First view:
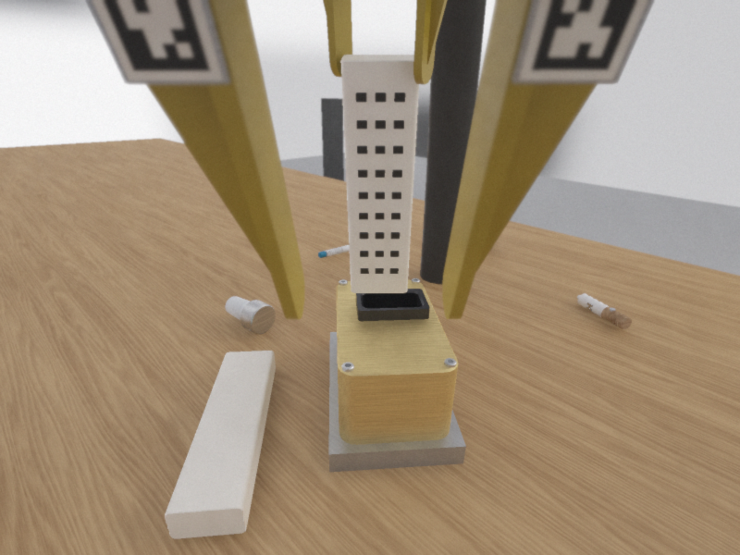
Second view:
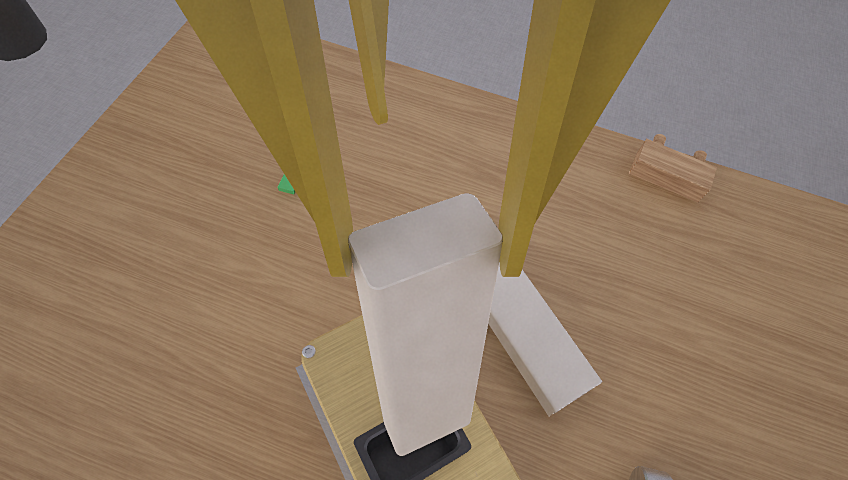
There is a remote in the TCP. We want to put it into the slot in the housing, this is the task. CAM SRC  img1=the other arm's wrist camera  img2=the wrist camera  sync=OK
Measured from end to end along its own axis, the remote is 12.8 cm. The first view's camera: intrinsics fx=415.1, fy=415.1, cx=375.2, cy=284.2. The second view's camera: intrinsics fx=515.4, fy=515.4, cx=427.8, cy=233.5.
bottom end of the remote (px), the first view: (379, 284)
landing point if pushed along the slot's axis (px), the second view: (425, 424)
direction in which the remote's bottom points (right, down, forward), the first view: [0.00, 0.80, 0.59]
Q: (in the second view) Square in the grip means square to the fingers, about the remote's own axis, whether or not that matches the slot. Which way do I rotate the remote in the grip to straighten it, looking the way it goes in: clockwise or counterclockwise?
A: clockwise
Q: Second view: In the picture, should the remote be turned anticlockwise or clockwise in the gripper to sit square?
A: clockwise
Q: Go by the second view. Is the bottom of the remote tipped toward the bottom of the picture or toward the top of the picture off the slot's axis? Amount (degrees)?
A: down, 10.5°
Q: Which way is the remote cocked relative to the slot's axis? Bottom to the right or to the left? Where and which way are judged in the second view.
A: right
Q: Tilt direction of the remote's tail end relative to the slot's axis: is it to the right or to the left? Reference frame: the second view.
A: left
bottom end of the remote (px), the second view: (427, 420)
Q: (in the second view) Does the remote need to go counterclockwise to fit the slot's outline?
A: Yes
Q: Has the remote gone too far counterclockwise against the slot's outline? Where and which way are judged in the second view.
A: No
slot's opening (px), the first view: (391, 299)
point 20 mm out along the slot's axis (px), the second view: (414, 438)
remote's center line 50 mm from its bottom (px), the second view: (426, 372)
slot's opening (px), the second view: (412, 444)
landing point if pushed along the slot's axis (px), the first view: (378, 302)
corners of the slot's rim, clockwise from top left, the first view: (361, 292), (417, 291), (423, 306), (363, 307)
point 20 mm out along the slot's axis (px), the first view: (392, 271)
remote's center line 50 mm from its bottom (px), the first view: (379, 213)
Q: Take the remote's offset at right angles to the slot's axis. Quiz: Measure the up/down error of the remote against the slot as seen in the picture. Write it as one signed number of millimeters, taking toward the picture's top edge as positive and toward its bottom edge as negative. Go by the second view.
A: +8.2 mm
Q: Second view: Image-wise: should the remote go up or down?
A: Down
